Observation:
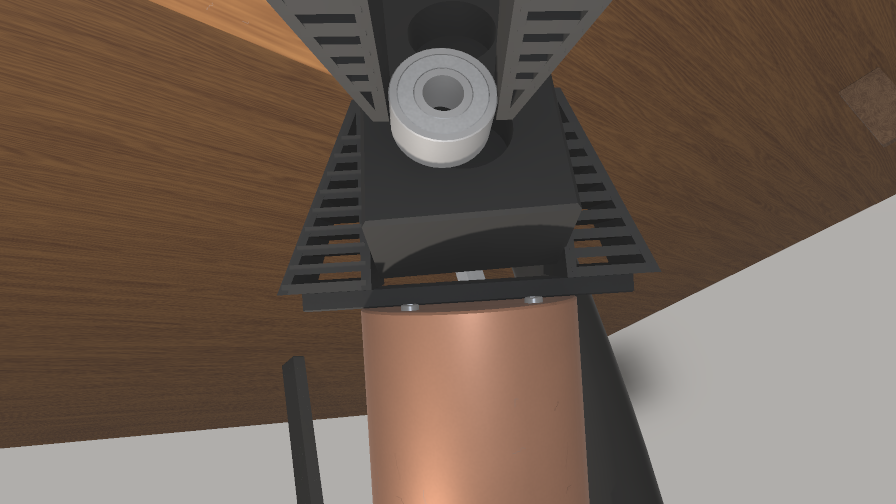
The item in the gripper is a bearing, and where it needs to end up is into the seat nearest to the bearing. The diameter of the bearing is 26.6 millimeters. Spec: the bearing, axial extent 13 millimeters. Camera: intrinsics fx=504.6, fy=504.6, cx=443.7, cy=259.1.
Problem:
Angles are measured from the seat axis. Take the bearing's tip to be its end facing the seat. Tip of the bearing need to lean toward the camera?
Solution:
Yes
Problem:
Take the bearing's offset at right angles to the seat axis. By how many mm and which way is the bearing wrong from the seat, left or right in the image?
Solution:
6 mm left
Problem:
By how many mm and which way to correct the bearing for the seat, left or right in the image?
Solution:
6 mm right
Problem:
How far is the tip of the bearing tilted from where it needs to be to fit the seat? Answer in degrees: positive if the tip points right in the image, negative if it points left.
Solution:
-5°
